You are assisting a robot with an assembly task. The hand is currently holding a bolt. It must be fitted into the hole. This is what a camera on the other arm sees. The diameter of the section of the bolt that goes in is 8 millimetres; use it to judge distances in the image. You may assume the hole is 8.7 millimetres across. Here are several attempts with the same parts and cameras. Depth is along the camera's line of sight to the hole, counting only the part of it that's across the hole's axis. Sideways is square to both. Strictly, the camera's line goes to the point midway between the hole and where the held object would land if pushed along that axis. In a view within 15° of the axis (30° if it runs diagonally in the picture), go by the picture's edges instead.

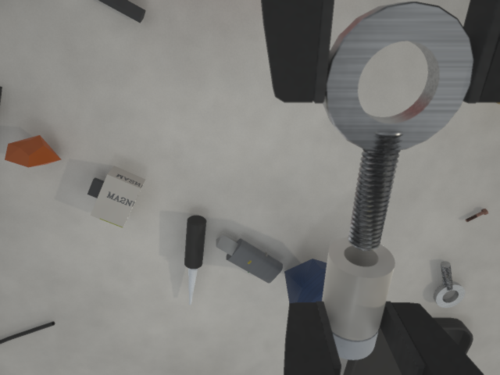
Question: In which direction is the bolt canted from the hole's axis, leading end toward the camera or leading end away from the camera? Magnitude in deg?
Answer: 0 deg
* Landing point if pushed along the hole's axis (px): (361, 255)

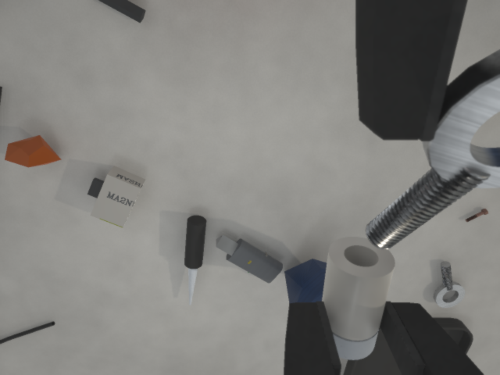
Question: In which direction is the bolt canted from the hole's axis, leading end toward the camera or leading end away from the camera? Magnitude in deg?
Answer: Away, 17 deg
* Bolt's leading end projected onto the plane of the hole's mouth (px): (374, 255)

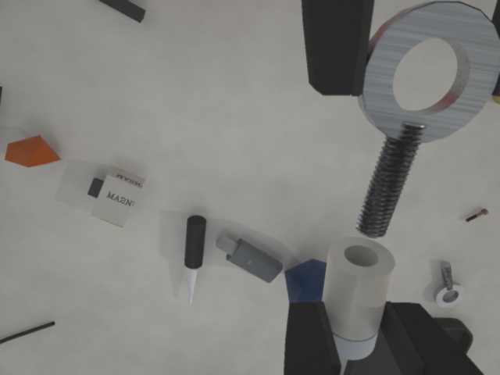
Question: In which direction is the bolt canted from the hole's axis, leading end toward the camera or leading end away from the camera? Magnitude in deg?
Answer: Toward, 4 deg
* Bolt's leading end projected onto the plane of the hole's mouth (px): (366, 246)

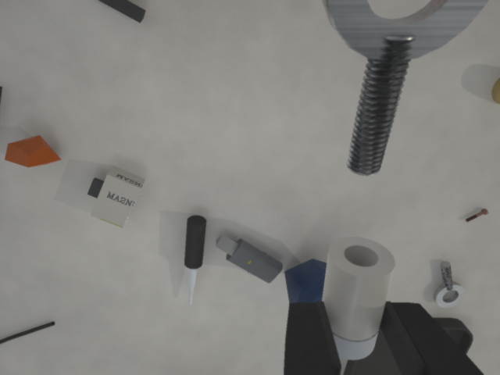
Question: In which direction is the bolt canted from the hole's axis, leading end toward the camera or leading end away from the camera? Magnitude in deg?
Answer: Away, 11 deg
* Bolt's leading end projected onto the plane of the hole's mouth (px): (349, 246)

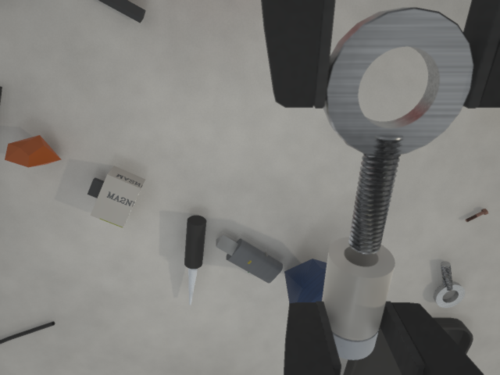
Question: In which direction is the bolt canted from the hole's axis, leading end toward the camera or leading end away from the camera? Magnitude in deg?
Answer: 0 deg
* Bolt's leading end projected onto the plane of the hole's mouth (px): (361, 256)

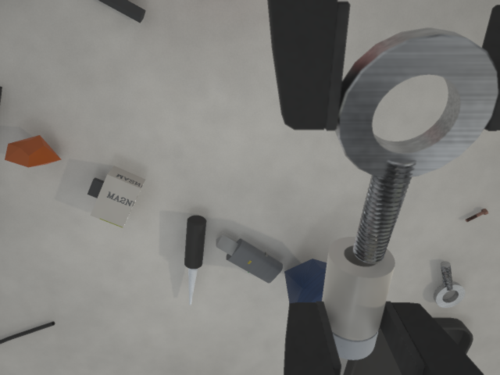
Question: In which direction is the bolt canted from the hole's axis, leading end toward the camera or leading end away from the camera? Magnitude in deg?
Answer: Away, 9 deg
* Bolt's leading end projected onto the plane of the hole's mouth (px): (367, 255)

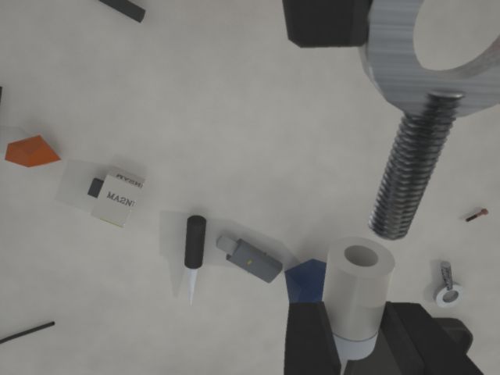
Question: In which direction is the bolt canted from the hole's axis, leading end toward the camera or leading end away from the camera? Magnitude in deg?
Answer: Away, 7 deg
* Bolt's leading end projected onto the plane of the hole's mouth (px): (373, 287)

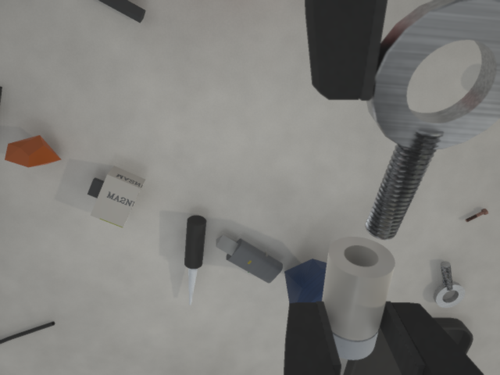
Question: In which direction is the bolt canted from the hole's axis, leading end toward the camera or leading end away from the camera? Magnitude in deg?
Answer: Away, 7 deg
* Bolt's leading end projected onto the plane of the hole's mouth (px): (375, 248)
